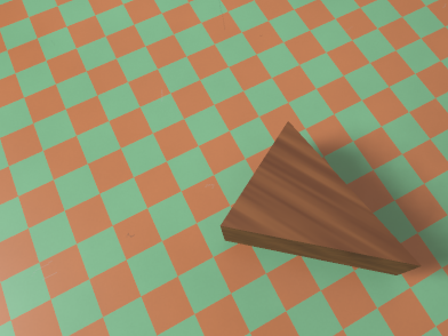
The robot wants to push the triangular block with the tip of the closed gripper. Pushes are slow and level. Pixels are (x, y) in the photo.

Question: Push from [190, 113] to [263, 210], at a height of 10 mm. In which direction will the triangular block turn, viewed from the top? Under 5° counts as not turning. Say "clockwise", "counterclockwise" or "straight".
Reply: counterclockwise
